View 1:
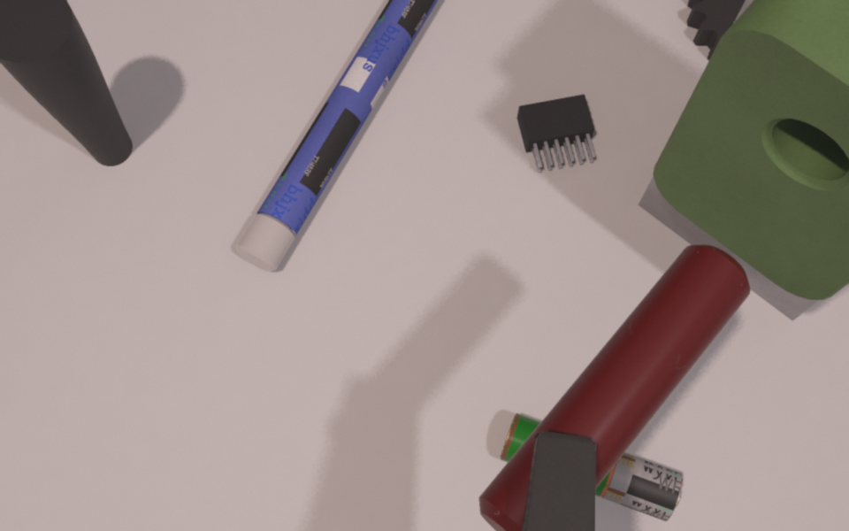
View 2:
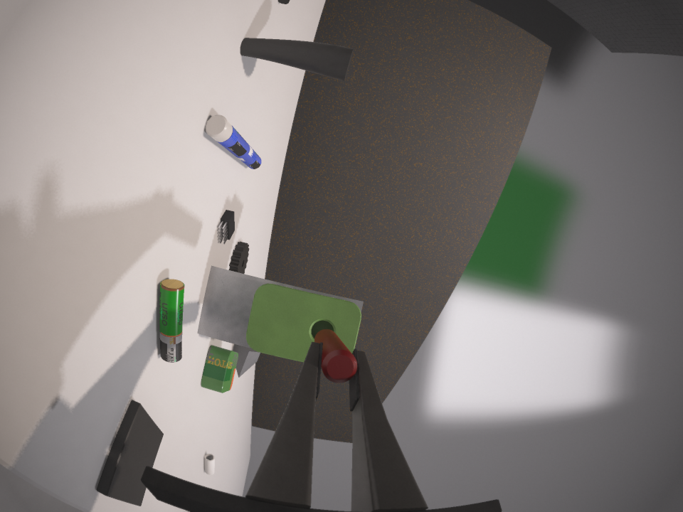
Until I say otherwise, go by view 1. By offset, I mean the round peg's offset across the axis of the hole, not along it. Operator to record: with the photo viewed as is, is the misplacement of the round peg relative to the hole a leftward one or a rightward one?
Rightward
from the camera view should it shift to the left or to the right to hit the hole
to the left
